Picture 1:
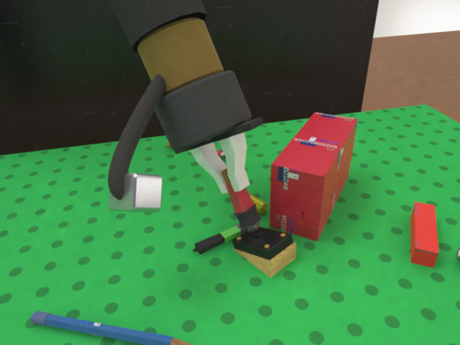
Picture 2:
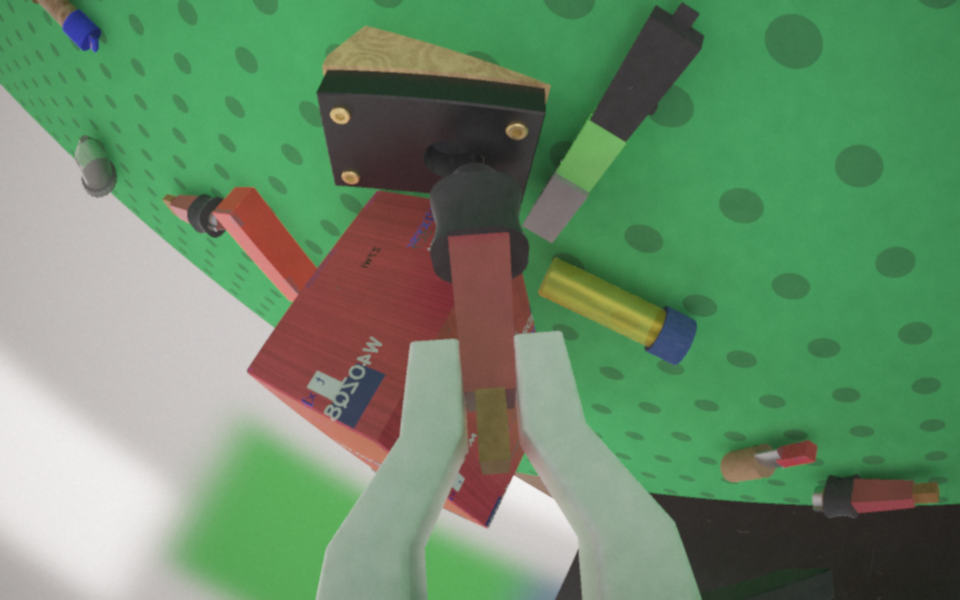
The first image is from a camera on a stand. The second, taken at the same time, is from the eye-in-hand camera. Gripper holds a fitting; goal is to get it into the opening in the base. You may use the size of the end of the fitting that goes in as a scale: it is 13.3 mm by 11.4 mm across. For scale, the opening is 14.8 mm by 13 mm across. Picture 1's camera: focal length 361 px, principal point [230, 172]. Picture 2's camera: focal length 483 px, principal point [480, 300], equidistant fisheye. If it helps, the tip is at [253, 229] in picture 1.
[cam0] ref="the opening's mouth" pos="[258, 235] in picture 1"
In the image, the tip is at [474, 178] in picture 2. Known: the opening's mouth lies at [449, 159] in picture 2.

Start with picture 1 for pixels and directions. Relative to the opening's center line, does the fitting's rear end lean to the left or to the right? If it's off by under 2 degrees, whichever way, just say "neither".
left
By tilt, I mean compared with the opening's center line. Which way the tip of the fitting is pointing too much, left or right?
It points too much to the right.
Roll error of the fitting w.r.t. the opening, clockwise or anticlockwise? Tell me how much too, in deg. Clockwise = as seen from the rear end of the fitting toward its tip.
8 degrees anticlockwise
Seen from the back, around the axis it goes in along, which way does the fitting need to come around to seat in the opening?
Clockwise
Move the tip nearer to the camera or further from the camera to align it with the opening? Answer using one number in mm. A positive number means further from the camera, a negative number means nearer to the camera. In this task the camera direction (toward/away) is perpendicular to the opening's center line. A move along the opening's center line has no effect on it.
-6.1
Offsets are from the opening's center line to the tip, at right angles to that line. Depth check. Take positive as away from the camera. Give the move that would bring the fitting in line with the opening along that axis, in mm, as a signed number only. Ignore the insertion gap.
-6.1
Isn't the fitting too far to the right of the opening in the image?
No
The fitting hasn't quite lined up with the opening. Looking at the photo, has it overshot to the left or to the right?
It has overshot to the left.
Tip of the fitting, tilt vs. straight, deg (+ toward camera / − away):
5°
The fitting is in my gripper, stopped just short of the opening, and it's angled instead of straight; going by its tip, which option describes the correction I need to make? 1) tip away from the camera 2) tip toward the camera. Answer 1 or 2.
1
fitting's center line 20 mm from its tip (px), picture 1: [246, 211]
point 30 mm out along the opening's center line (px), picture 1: [249, 207]
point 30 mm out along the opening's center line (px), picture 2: [434, 263]
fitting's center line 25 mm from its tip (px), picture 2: [480, 265]
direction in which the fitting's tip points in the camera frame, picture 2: [-0.06, -0.87, 0.48]
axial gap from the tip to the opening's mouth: 4.1 mm
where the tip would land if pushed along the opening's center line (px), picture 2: [475, 166]
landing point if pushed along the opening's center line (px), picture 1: [254, 233]
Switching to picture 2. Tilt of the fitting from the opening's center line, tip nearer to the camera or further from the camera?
further
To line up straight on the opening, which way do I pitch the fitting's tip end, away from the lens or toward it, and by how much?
Toward the lens, 2°
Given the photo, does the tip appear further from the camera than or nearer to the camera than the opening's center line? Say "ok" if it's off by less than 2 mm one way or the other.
ok
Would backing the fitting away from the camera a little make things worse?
Yes
